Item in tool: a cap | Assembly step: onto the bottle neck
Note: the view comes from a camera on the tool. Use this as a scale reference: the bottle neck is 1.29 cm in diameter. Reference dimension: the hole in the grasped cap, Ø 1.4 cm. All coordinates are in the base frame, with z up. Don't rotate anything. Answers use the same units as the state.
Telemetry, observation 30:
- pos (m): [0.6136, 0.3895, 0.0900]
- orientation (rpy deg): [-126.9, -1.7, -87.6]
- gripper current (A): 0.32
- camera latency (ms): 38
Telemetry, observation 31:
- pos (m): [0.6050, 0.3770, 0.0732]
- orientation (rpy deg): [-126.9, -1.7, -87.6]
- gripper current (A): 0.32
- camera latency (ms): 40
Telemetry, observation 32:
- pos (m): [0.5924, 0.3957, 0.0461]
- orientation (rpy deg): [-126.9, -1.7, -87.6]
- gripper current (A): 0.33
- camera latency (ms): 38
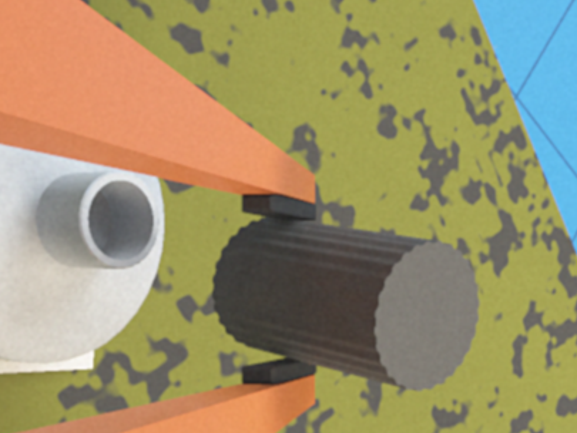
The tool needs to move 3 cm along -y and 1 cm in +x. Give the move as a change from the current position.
[0.0100, -0.0300, 0.0000]
